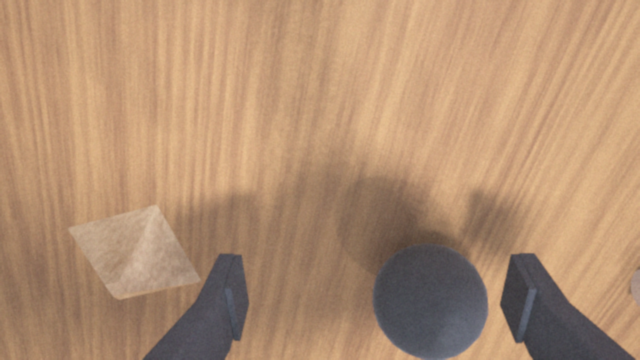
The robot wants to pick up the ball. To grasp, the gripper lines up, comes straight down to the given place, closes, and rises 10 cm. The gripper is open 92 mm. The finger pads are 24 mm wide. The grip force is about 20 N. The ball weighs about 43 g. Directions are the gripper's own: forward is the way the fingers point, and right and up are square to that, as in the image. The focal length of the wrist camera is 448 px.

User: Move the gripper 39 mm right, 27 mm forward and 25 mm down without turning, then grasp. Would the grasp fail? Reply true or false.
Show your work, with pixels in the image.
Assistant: Open fingertips: [351, 281] and [567, 281]
Their height above the table: 31 mm
Way in: clear.
The fingers overlap it by 20 mm from their tips.
Width at the pads: 48 mm
Once gripped, the pads press on it about 15° from head-on.
Weight: about 43 g
Center of mass: [428, 299], 14 mm horizontally from the middle of where it's gripped
The pads can hold that.
Answer: false
